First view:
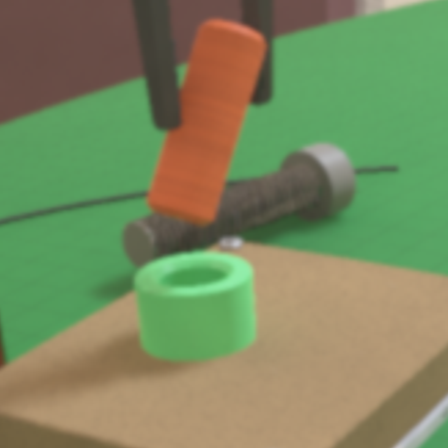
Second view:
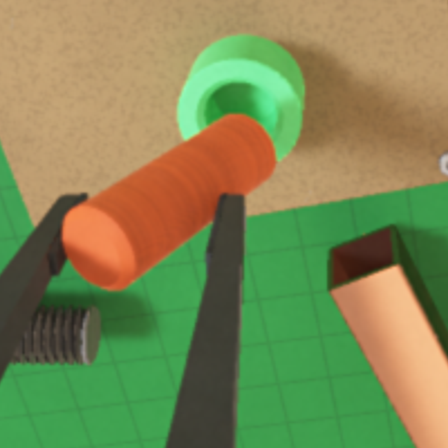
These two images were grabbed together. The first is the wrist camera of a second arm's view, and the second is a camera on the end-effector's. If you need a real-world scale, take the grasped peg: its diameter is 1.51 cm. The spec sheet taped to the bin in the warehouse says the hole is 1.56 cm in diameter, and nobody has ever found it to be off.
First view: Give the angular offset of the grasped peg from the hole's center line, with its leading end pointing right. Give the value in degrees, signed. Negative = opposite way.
-21

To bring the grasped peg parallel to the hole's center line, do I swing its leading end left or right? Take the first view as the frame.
Right

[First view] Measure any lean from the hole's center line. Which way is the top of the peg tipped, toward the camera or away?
away

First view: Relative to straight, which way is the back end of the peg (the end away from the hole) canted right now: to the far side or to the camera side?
Far side

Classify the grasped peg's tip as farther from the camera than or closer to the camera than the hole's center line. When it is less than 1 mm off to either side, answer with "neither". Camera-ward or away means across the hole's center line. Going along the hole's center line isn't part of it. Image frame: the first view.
Closer

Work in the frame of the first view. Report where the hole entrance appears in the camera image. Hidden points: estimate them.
(192, 272)

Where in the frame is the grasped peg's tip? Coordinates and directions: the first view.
(177, 218)

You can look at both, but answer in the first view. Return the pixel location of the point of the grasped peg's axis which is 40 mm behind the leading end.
(229, 46)

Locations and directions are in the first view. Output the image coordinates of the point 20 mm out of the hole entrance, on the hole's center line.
(185, 187)

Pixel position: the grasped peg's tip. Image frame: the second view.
(248, 146)

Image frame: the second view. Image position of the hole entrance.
(239, 118)

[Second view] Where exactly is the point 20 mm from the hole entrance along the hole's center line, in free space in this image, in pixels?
(229, 161)

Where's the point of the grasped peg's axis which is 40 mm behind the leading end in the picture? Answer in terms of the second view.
(108, 242)

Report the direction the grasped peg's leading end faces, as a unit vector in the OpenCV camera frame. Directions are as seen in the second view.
[0.48, -0.35, 0.80]

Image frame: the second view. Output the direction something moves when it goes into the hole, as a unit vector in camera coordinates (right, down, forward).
[0.00, -0.41, 0.91]

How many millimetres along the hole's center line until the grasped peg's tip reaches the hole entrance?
13.7 mm

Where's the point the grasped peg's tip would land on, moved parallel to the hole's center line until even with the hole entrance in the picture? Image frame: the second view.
(254, 117)

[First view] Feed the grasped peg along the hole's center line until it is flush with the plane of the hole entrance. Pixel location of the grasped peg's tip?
(182, 276)

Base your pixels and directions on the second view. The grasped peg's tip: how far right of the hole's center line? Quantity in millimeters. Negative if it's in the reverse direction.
+3.0

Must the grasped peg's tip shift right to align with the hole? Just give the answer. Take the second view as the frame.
No
